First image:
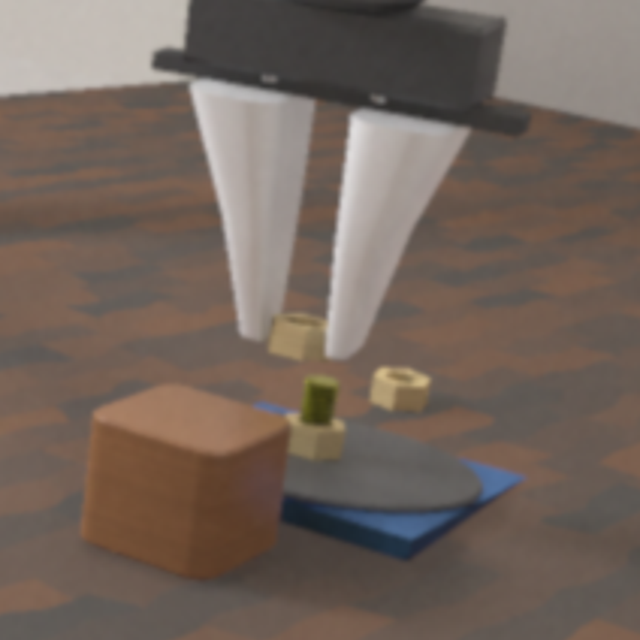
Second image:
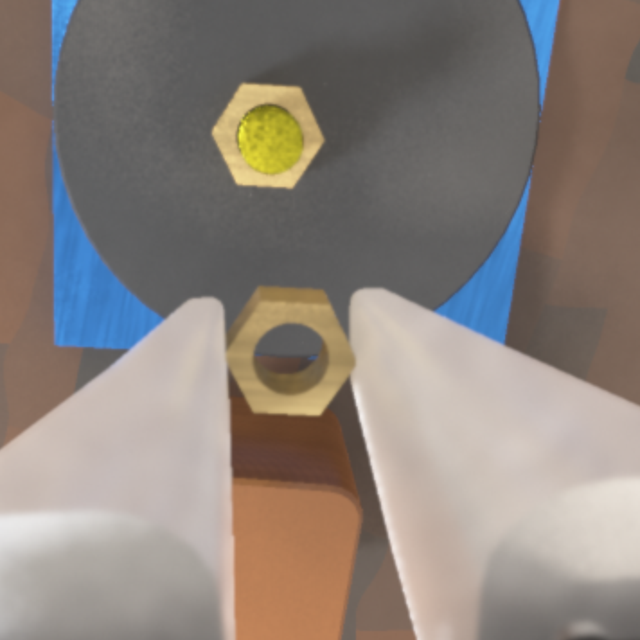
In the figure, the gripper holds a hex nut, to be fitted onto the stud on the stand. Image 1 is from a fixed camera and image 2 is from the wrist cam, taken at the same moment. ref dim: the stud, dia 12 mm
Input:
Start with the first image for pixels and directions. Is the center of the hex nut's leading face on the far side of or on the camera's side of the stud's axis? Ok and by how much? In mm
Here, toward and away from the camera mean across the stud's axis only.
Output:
32 mm to the camera's side

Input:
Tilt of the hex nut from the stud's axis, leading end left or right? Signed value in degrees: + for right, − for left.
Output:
0

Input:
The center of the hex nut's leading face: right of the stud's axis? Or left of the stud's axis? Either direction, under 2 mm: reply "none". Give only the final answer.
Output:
left

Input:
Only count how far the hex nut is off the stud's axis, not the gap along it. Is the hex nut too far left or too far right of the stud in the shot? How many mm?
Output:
Left, 9 mm
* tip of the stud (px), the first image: x=323, y=379
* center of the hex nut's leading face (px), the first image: x=298, y=353
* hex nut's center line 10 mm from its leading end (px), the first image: x=304, y=322
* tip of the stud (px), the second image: x=272, y=142
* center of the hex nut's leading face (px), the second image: x=286, y=340
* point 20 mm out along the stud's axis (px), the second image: x=278, y=153
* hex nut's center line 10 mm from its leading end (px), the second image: x=290, y=359
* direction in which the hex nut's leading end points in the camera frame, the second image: [-0.03, -0.30, 0.95]
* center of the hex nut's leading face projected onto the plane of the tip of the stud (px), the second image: x=281, y=317
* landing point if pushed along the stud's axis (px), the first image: x=291, y=397

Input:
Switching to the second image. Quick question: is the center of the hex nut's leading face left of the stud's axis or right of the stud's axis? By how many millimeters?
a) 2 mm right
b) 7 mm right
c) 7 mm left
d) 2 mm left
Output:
a

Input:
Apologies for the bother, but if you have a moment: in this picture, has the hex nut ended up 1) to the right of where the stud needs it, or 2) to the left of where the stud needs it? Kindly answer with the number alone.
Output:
1
